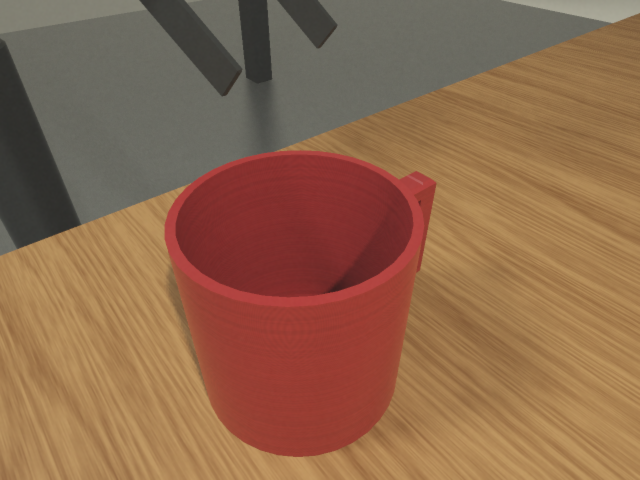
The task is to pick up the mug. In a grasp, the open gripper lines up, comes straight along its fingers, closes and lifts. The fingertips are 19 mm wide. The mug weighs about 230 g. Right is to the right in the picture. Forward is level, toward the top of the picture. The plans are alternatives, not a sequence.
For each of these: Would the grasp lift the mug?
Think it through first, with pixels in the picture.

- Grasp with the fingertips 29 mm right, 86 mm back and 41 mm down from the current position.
Open fingertips: (292, 275) and (386, 178)
Their height above the table: 57 mm
Way in: a finger hits the mug at (196, 180).
Answer: No.

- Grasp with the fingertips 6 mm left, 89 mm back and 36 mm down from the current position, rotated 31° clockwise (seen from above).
Open fingertips: (166, 241) and (347, 189)
Their height above the table: 62 mm
Way in: clear.
The fingers overlap it by 19 mm from their tips.
They meet a corner or a slope.
That's too steep for friction to hold.
Answer: No.

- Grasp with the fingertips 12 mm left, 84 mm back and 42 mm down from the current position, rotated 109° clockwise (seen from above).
Open fingertips: (207, 180) and (311, 267)
Their height above the table: 56 mm
Way in: a finger hits the mug at (385, 172).
Answer: No.

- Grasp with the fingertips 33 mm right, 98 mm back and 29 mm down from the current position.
Open fingertips: (299, 274) and (399, 168)
Their height above the table: 69 mm
Way in: clear.
The fingers overlap it by 36 mm from their tips.
Width at the pads: 13 mm
Once gripped, the pads press on it about 10° from head-on.
Weight: about 230 g
Center of mass: (310, 303)
The pads can hold that.
Answer: Yes.

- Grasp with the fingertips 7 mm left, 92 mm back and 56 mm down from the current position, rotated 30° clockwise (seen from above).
Open fingertips: (172, 285) and (342, 227)
Their height above the table: 42 mm
Way in: clear.
The fingers overlap it by 22 mm from their tips.
They meet a corner or a slope.
That's too steep for friction to hold.
Answer: No.
